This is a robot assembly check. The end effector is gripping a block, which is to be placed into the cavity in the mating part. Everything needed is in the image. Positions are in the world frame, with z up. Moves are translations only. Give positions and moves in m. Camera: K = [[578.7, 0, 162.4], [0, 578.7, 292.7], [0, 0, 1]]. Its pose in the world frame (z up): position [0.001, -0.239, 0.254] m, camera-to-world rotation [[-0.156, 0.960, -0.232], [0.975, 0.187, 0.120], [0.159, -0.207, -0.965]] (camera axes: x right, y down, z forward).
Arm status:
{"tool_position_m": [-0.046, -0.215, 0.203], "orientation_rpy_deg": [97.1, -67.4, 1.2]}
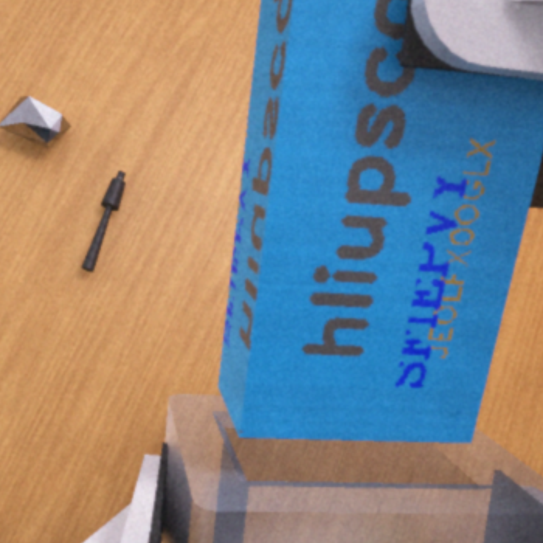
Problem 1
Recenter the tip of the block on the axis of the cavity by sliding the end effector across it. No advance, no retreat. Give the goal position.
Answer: [-0.048, -0.211, 0.199]
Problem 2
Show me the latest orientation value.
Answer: [97.1, -67.4, 1.2]
